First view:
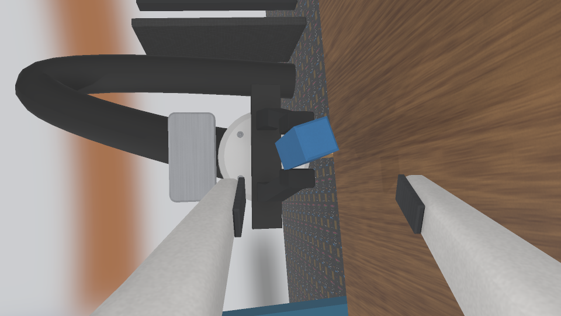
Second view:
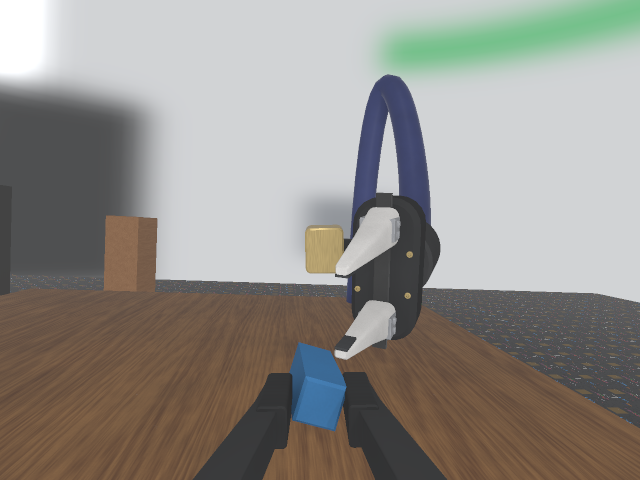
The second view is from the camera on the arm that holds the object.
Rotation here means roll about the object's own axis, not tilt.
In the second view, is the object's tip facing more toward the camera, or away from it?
Away
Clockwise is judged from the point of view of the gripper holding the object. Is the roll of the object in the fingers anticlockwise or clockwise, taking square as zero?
Clockwise
